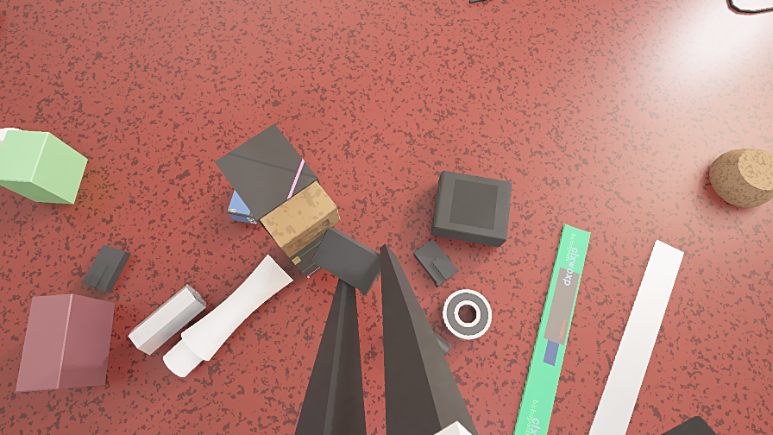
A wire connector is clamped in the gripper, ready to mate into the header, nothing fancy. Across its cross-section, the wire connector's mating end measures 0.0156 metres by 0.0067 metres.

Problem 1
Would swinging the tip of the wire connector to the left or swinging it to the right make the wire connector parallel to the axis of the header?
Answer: right

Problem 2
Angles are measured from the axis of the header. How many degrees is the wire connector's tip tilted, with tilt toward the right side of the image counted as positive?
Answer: -22°

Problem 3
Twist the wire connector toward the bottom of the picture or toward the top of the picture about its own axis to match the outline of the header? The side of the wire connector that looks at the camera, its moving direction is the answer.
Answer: up

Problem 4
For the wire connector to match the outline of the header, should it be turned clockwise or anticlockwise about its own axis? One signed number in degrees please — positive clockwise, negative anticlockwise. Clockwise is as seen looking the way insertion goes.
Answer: 23

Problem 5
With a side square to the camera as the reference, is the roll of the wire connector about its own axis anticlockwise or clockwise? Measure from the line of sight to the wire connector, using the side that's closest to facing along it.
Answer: anticlockwise

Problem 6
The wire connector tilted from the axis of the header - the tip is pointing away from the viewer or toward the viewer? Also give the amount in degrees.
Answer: 2° toward

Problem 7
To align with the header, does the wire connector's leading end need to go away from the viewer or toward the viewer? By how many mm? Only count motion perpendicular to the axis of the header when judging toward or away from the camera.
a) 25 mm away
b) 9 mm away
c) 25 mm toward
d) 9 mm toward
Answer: d

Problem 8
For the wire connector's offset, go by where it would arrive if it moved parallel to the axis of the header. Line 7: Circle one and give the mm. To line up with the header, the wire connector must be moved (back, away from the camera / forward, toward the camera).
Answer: Forward, toward the camera, 9 mm

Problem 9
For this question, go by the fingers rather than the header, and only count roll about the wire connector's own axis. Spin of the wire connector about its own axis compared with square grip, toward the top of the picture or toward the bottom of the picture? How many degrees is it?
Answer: 3° up

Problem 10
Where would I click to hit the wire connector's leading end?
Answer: (321, 243)

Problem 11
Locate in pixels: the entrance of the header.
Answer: (312, 233)

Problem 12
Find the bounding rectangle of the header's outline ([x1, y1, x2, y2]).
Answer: [293, 218, 330, 247]

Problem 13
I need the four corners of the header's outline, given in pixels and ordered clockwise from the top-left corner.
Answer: (293, 243), (328, 218), (330, 224), (297, 247)

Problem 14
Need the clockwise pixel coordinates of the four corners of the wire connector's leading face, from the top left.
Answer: (327, 227), (332, 227), (316, 259), (310, 261)

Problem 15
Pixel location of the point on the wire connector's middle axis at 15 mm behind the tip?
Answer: (352, 261)

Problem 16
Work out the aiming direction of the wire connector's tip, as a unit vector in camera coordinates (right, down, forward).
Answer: [-0.87, -0.48, 0.14]

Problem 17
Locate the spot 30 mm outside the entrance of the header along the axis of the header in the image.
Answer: (358, 293)

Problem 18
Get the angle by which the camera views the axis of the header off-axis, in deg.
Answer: 72

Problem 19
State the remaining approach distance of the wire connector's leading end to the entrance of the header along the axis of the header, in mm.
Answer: 3 mm

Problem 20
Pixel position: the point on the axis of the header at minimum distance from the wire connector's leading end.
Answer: (317, 239)

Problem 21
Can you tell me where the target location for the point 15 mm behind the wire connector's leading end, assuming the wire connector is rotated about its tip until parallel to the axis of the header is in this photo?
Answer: (343, 272)

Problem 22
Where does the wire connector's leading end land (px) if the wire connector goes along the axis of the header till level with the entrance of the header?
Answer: (317, 238)
